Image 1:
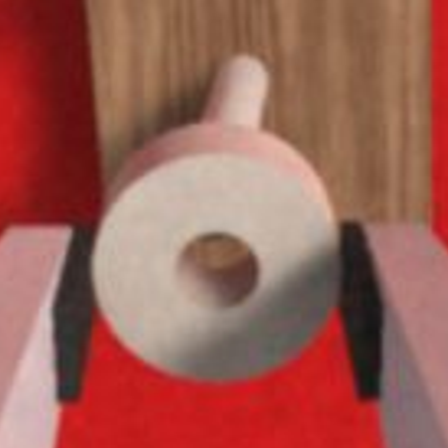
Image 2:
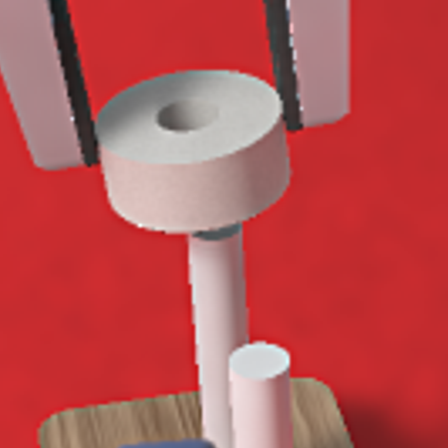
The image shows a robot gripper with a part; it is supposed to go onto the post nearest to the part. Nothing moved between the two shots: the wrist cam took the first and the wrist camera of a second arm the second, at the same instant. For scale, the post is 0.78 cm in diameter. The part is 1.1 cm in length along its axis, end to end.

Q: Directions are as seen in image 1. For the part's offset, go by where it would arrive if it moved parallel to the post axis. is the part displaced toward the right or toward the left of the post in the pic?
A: toward the right
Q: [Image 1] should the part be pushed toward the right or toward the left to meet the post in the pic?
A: toward the left
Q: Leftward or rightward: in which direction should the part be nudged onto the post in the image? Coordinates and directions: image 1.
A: Leftward
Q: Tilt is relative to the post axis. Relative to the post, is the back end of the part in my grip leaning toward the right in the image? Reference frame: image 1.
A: Yes
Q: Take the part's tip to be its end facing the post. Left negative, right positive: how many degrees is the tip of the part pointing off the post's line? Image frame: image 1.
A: -5°
